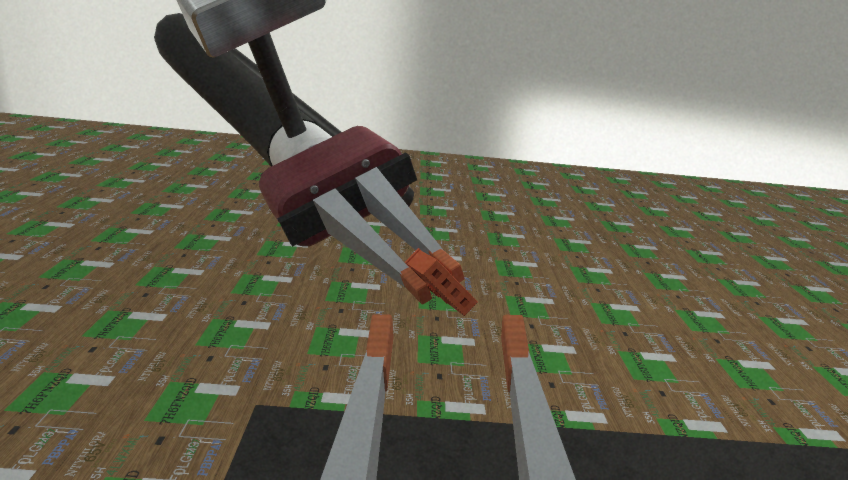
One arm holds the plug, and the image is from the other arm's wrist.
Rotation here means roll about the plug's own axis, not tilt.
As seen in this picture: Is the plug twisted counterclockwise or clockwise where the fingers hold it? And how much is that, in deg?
Counterclockwise, 18.1°
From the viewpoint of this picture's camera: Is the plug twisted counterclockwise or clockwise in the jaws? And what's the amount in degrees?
Counterclockwise, 18.1°
